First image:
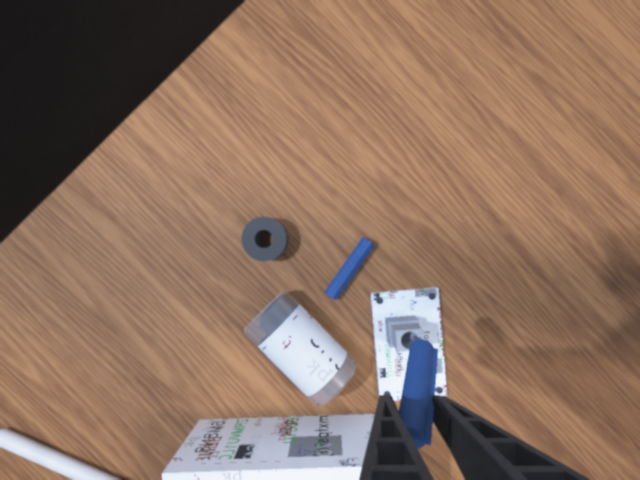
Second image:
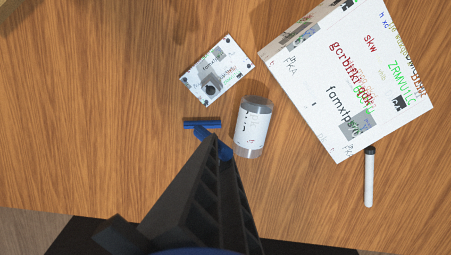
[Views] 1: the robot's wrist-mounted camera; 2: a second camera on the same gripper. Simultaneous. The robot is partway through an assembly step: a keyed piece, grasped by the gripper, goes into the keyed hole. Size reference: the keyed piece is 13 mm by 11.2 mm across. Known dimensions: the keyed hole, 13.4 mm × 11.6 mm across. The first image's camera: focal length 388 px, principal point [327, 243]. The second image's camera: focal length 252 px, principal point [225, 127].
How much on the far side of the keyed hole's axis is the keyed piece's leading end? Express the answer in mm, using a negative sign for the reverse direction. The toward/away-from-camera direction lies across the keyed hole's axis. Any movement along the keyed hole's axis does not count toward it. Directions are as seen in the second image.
18.2
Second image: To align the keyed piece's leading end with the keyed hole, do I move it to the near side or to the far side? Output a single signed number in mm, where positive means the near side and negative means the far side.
18.2
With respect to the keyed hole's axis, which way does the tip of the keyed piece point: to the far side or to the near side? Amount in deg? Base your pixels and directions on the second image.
far side, 8 deg
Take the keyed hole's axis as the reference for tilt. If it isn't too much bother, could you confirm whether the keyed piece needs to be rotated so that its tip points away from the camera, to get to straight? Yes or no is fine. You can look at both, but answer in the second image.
No
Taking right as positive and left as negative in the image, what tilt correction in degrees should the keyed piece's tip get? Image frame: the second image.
30°
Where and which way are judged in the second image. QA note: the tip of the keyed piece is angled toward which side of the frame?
Left
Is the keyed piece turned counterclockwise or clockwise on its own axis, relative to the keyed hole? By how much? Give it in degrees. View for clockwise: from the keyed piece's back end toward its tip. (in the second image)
clockwise, 5 deg
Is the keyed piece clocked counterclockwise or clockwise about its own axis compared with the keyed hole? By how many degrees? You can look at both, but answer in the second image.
clockwise, 5 deg
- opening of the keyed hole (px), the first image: [409, 340]
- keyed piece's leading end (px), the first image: [422, 347]
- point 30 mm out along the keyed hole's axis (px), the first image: [420, 354]
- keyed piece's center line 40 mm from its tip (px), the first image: [412, 417]
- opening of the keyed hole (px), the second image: [210, 90]
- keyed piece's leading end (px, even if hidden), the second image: [198, 131]
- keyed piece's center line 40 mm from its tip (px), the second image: [220, 149]
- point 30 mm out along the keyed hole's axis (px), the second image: [209, 98]
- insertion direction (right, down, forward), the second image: [0.00, -0.41, 0.91]
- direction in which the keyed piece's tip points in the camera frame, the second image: [-0.51, -0.35, 0.79]
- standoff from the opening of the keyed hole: 72.0 mm
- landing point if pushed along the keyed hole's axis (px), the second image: [204, 104]
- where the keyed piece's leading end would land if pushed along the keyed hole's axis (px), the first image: [395, 316]
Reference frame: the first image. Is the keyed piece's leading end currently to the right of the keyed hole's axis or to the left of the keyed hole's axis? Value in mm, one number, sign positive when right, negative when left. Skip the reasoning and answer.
-9.4
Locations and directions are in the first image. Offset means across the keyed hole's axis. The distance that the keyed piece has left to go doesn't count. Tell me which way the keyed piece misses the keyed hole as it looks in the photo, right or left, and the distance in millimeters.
Left, 9.4 millimeters
